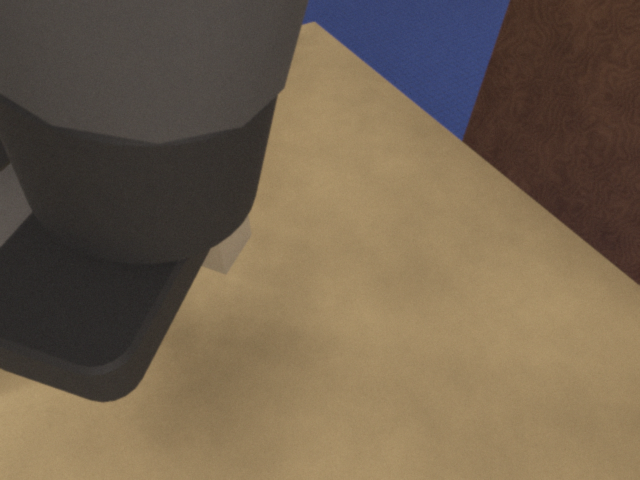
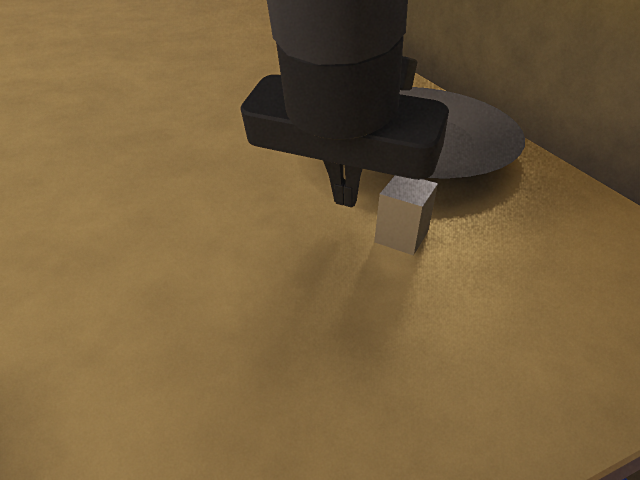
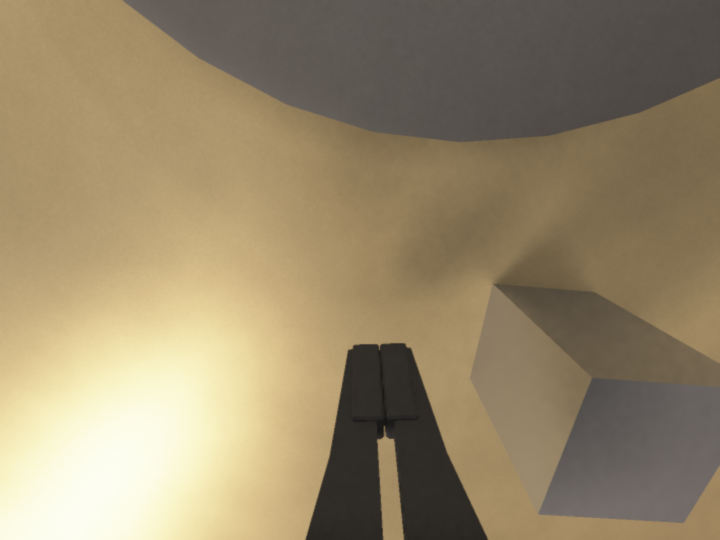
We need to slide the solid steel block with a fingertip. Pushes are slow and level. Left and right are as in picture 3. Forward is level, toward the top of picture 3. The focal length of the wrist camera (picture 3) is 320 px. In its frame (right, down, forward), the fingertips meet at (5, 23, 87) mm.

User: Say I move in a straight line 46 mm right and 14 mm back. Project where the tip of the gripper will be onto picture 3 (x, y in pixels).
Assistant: (537, 393)

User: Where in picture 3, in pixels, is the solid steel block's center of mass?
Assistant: (571, 382)

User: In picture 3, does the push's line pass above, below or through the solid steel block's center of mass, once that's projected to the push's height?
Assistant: Below it

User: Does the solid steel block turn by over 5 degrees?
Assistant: Yes

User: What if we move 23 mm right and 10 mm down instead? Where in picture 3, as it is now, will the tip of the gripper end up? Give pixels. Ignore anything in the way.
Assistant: (452, 335)

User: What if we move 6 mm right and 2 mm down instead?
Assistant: (400, 350)

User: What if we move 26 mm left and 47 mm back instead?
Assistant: (294, 479)
